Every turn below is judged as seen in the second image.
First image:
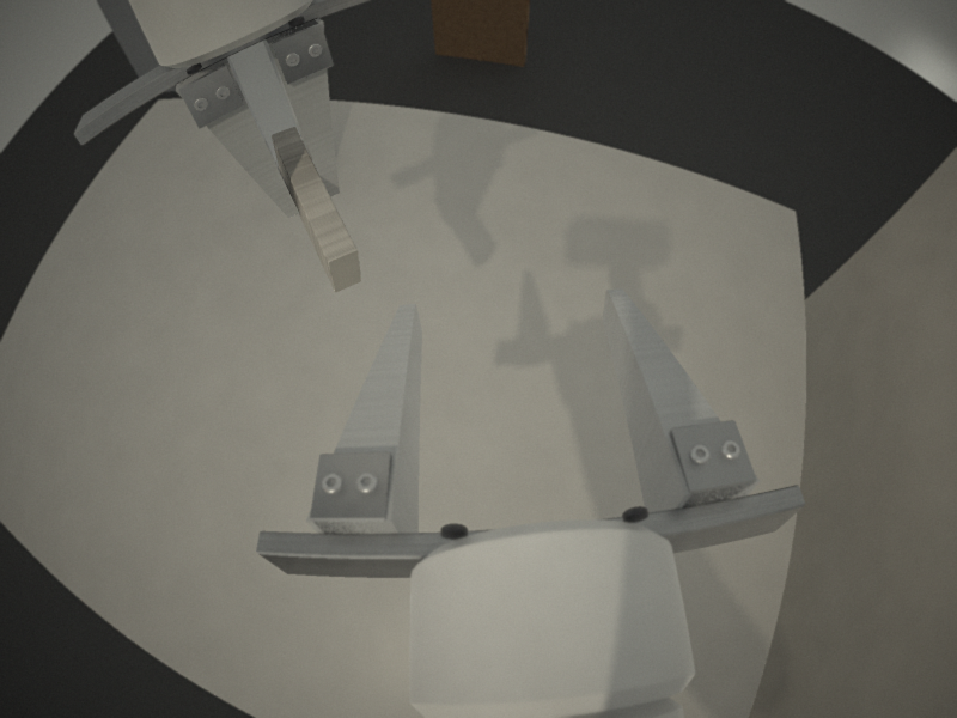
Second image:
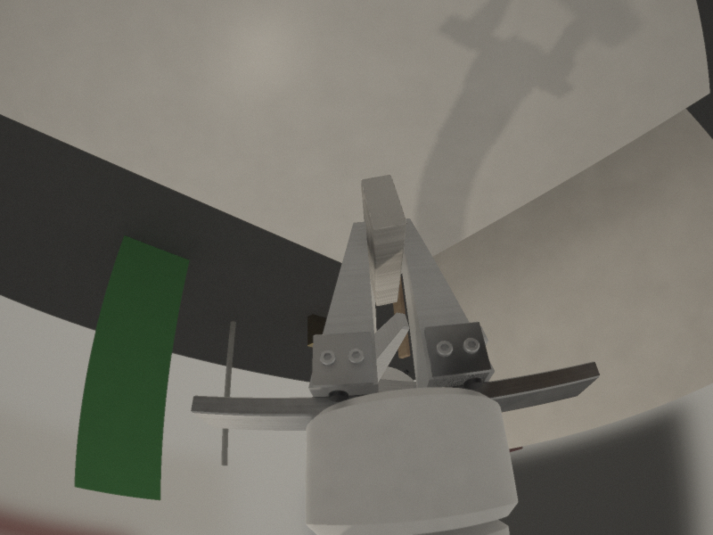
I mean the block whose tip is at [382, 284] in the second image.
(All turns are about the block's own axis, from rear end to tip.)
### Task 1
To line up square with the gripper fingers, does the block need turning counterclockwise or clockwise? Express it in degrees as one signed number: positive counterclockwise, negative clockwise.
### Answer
-8
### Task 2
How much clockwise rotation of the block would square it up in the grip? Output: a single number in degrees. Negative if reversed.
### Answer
+8
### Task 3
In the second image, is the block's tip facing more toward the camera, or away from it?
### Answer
away
